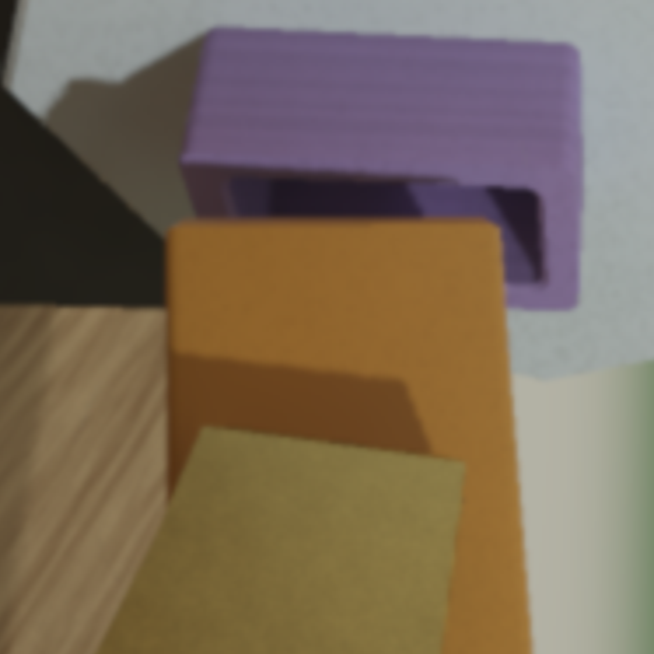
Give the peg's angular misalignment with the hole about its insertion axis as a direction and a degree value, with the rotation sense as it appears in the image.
clockwise 7 deg
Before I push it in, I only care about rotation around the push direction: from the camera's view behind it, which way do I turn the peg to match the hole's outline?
Counterclockwise
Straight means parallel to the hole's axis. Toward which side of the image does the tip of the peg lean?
Left
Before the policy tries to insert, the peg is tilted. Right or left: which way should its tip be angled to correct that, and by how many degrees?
Right, 9 degrees
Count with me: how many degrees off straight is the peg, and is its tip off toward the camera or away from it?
9 degrees, toward the camera.
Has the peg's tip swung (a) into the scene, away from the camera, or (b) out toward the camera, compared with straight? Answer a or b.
b
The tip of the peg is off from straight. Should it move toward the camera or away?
away
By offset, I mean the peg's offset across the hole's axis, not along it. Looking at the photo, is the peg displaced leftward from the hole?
Yes
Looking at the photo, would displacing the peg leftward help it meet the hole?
No
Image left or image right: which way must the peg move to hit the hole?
Image right
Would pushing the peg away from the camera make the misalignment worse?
No
